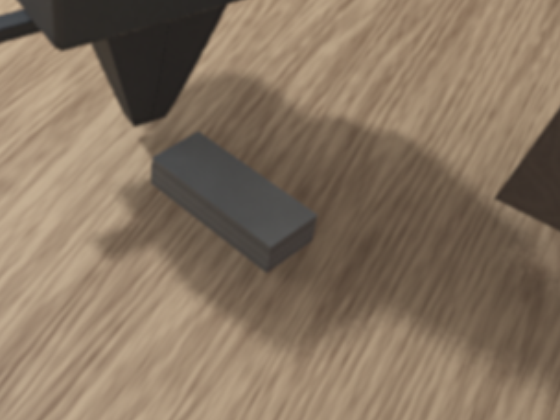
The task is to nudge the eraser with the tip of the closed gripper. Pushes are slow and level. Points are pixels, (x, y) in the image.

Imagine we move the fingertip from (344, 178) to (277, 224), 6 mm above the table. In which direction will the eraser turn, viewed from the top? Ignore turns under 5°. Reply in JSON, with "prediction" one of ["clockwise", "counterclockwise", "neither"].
{"prediction": "clockwise"}
